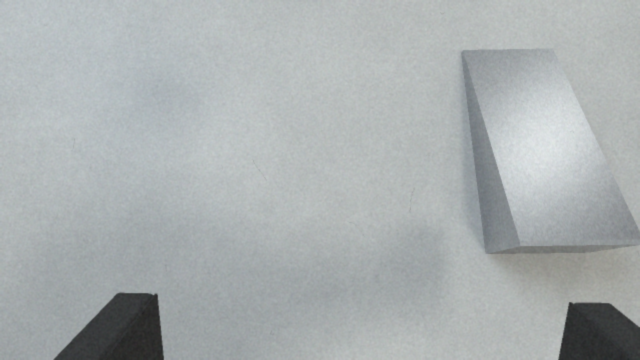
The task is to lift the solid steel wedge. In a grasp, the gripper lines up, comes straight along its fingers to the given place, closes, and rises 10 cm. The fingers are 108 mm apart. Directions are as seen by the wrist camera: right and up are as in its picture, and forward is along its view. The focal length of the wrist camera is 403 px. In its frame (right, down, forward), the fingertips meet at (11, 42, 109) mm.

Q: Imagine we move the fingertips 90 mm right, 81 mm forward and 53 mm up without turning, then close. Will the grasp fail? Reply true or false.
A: false

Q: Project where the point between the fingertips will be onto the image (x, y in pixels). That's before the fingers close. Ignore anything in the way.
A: (535, 155)

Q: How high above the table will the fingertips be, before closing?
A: 11 mm

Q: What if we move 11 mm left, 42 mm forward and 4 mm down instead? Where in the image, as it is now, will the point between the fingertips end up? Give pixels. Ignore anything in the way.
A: (319, 302)

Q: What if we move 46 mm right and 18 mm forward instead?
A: (499, 312)

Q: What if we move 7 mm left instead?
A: (332, 333)

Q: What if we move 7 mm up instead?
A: (360, 309)

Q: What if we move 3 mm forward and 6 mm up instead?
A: (359, 307)

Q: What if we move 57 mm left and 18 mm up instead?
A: (150, 267)
